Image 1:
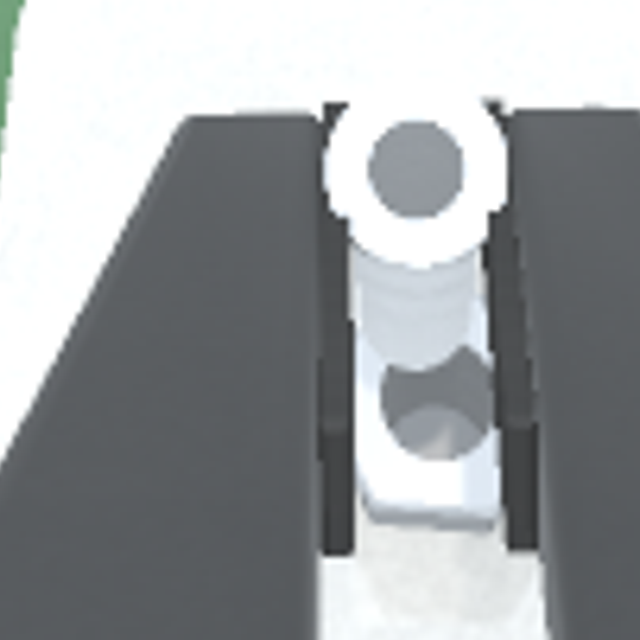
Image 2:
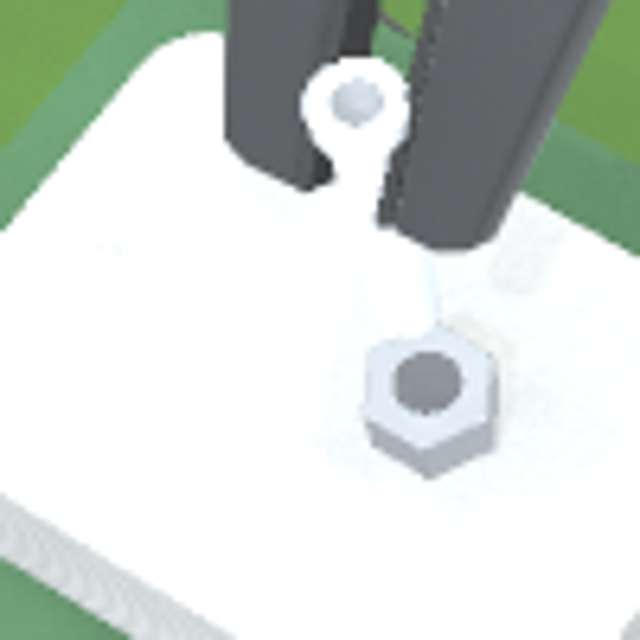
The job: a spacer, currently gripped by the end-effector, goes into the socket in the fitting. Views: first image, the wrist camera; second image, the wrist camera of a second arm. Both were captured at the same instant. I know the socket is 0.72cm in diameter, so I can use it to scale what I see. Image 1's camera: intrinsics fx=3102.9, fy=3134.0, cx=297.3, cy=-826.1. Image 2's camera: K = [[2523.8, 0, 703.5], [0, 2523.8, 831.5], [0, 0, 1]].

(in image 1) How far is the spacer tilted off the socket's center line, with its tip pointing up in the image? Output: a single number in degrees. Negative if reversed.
0
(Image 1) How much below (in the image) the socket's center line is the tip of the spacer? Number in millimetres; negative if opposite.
-1.6
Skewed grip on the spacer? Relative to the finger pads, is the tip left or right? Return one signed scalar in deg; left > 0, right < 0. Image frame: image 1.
0
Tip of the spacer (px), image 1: (414, 309)
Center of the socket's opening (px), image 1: (438, 398)
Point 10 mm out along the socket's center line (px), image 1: (439, 368)
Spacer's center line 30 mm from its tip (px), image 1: (416, 183)
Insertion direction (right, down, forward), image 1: [0.03, 0.51, 0.86]
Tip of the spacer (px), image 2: (408, 307)
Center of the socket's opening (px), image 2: (427, 382)
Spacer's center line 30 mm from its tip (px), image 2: (361, 122)
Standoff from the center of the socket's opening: 18.6 mm
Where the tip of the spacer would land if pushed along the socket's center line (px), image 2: (431, 401)
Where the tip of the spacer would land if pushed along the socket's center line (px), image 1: (414, 370)
